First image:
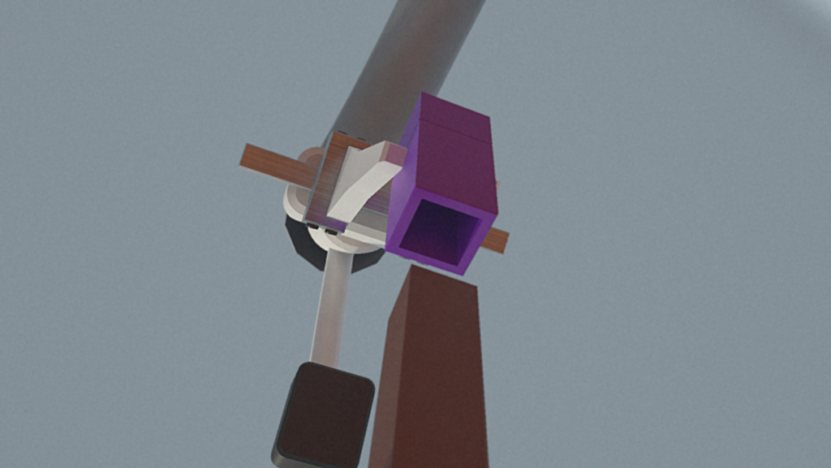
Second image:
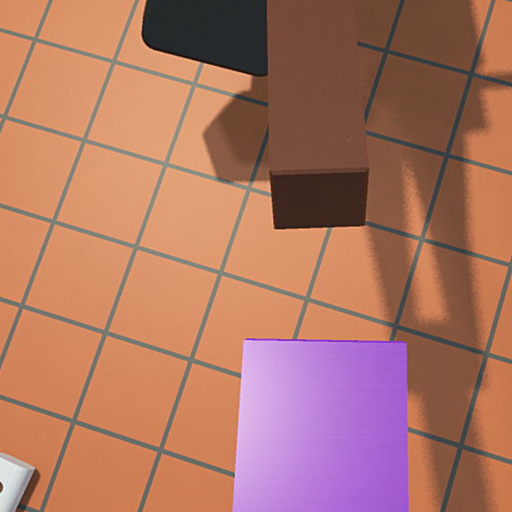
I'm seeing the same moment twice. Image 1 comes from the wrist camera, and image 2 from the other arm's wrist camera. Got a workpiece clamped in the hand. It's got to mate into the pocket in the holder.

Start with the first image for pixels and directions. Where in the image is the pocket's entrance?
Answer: (440, 233)
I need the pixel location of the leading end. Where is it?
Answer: (432, 301)
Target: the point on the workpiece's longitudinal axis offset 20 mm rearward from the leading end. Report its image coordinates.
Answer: (430, 353)
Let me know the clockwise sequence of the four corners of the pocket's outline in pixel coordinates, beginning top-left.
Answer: (421, 198), (483, 219), (457, 266), (398, 247)
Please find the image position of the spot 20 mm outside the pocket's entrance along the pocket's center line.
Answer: (439, 285)
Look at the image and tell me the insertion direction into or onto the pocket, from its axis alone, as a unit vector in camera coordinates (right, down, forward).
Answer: [0.04, -0.60, 0.80]
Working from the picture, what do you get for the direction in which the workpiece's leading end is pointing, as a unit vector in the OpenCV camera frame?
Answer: [0.04, -0.44, 0.90]
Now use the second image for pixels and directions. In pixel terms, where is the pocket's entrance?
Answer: (326, 361)
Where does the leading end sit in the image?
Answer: (319, 201)
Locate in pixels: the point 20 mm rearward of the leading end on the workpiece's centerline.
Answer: (314, 111)
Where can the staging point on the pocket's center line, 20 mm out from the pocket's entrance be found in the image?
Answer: (329, 240)
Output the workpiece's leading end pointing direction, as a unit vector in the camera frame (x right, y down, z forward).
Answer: [0.04, 0.84, -0.55]
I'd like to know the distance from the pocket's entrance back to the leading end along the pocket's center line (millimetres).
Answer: 27.1
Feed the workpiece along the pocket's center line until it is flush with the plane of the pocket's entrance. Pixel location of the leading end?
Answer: (314, 362)
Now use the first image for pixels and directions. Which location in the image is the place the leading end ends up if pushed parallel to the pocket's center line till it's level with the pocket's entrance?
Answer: (434, 229)
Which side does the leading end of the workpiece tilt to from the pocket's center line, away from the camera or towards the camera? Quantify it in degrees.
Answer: 11° away
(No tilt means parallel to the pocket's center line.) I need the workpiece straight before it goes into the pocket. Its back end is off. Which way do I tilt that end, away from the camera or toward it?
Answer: Away from the camera.
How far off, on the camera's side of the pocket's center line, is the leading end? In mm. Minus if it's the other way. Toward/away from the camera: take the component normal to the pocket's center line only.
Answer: 1.1
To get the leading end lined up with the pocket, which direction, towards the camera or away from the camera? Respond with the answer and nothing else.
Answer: away
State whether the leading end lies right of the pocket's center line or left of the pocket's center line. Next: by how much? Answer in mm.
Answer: 1.5 mm left
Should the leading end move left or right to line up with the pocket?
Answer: right
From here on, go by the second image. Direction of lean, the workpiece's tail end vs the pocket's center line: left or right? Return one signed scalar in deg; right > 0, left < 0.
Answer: -4
